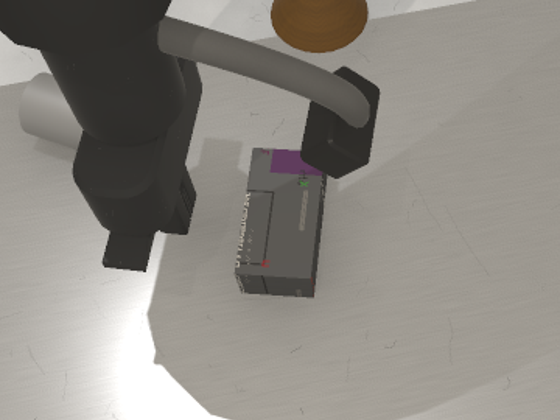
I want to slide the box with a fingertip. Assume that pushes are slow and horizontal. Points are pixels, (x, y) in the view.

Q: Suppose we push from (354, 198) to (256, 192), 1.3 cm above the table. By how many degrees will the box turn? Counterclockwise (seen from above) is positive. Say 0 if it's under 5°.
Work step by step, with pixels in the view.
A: In the view, it goes mostly left.
The center of mass is at (283, 222).
The push's line passes above the center of mass.
Pushing left, above the center of mass, turns it counterclockwise.
Answer: 46
